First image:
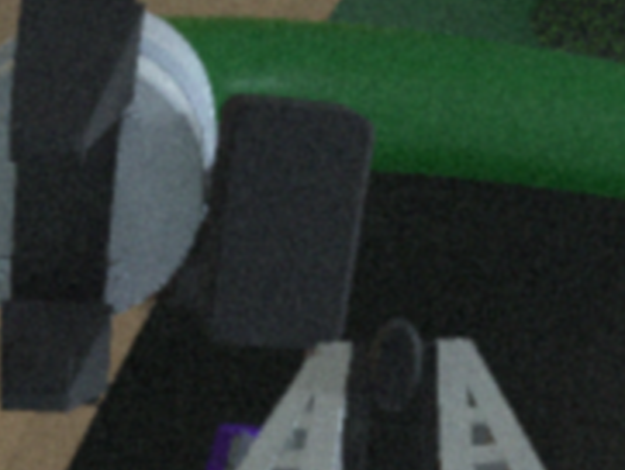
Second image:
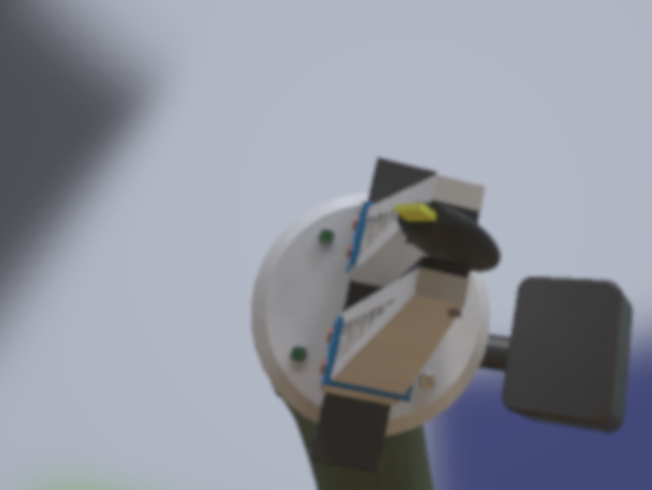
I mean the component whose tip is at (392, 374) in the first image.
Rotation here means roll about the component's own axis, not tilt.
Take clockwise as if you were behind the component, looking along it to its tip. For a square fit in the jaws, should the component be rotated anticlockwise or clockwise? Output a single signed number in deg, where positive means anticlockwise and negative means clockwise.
5.4

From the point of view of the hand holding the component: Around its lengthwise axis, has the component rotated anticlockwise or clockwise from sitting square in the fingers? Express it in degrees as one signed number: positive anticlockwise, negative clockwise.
-5.4

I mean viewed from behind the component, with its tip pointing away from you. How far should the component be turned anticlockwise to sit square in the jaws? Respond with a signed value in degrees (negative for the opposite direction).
5.4
